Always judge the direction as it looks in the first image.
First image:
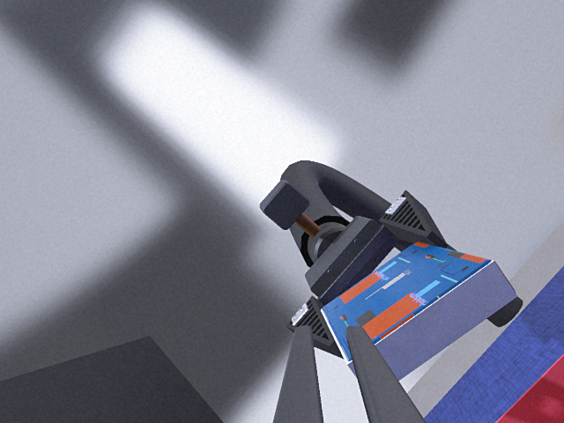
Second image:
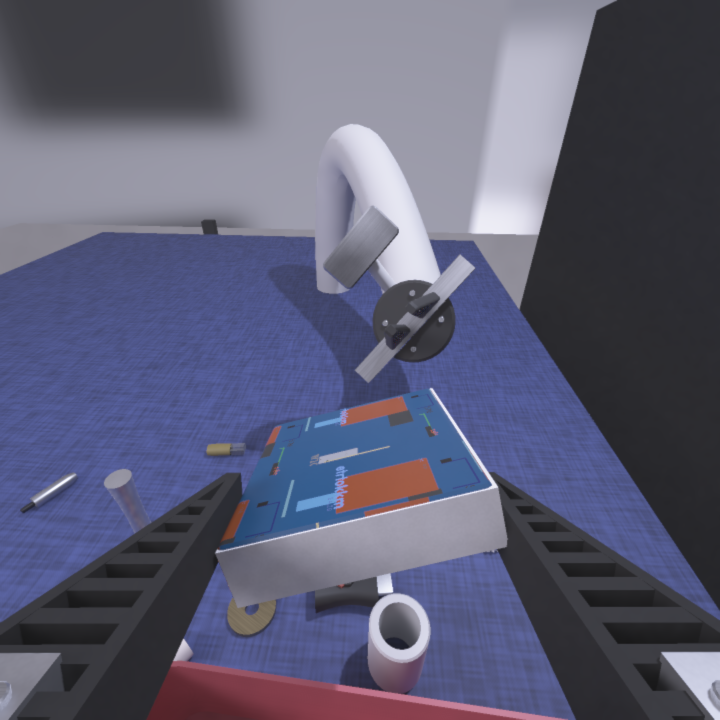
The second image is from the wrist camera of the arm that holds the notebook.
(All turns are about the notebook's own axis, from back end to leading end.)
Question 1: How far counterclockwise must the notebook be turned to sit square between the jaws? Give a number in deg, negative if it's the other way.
+14.0
